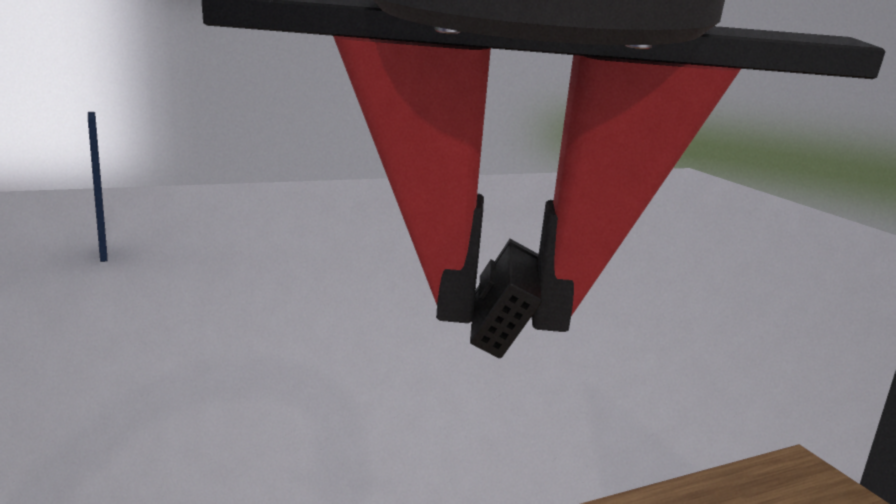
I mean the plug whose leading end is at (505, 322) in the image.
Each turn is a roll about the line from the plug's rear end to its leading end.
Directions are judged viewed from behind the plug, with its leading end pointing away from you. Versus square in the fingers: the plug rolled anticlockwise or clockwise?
anticlockwise

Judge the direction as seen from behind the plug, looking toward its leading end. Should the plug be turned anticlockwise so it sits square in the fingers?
no
